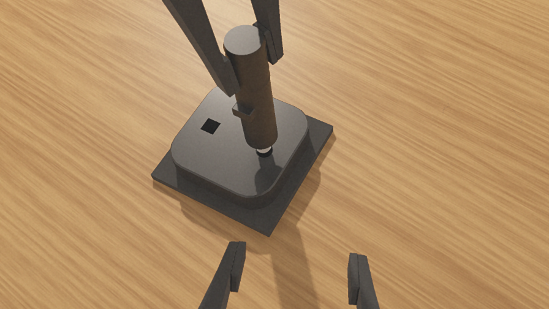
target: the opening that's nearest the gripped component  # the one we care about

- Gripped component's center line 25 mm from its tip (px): (256, 109)
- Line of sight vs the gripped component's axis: 32.5°
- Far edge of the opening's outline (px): (263, 143)
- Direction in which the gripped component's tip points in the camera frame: [0.08, 0.52, 0.85]
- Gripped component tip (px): (263, 146)
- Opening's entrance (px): (264, 150)
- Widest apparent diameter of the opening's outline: 16 px
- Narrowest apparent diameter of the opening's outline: 13 px
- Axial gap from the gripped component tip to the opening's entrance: 2.7 mm
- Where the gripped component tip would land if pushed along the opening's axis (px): (264, 150)
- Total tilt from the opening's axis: 0.0°
